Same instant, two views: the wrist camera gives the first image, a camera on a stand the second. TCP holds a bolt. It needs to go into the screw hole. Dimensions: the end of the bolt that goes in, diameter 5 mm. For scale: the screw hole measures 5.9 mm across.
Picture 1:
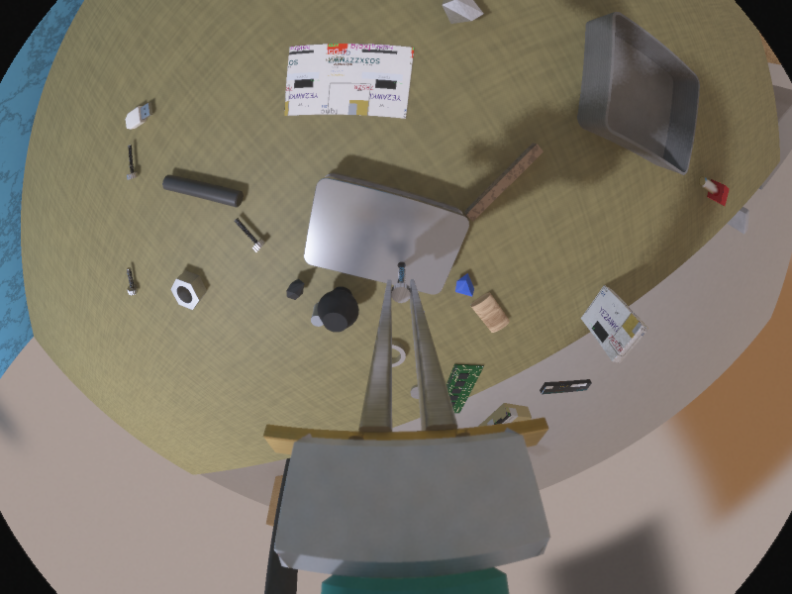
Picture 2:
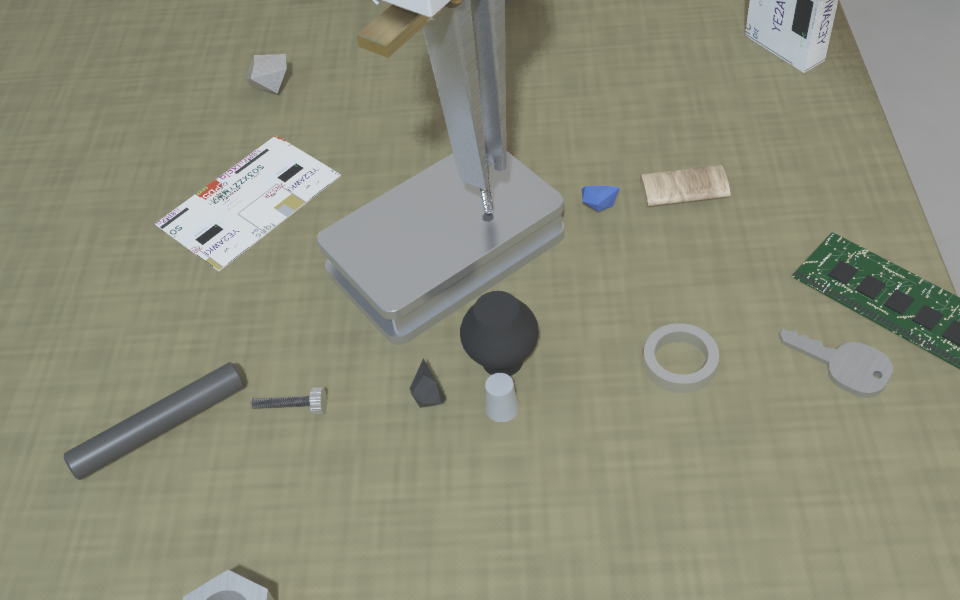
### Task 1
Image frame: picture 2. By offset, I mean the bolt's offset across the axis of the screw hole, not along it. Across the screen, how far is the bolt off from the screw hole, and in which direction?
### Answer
0.7 mm to the right
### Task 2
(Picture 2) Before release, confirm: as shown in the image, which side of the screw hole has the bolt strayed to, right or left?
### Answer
Right
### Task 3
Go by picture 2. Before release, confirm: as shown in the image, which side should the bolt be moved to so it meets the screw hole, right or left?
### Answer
Left
